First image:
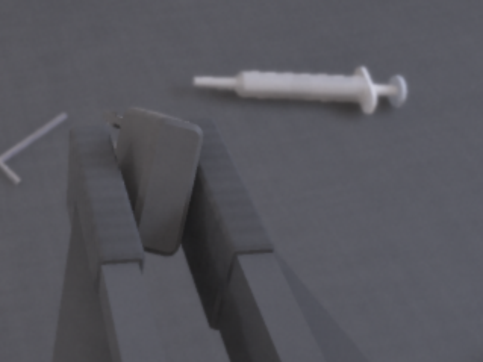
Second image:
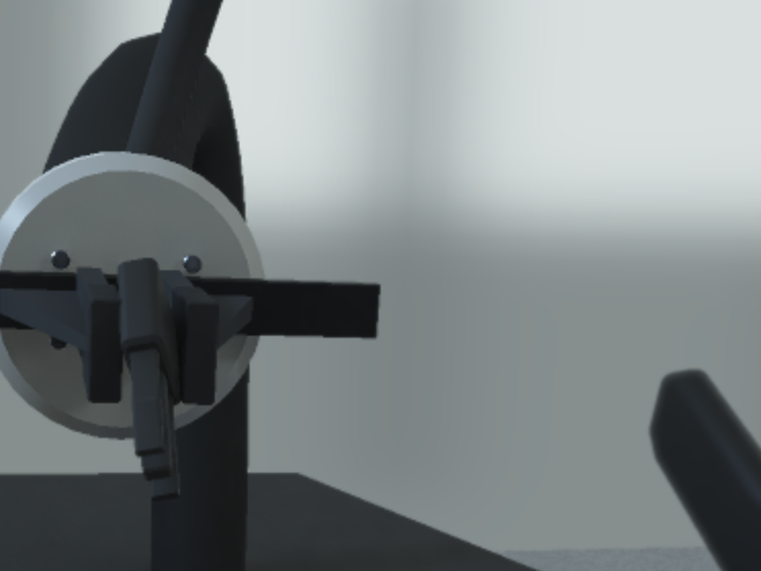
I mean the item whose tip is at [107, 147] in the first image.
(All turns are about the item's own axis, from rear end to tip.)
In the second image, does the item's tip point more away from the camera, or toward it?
toward

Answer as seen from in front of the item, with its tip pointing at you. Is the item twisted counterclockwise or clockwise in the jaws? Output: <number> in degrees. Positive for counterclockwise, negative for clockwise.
+17

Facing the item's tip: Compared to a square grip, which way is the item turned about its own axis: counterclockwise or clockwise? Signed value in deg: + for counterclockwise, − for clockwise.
+17
